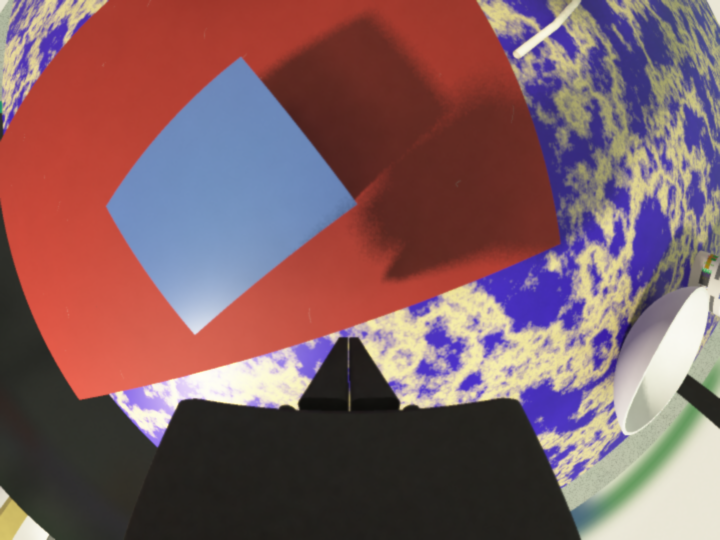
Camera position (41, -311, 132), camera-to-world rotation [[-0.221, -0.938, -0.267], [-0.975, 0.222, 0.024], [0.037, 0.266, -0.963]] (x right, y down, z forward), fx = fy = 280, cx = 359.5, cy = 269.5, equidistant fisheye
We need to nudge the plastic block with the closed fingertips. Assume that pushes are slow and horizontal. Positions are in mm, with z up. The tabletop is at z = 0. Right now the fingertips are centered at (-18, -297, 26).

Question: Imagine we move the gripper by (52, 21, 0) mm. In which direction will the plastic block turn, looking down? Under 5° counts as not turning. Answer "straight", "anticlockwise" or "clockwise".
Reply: straight

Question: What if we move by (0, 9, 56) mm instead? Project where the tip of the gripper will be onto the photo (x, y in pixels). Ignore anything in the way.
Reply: (317, 445)

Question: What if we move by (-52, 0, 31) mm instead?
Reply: (377, 466)

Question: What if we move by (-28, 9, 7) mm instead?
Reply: (344, 401)

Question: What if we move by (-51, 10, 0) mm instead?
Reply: (353, 423)

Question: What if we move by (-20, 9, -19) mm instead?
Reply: (342, 358)
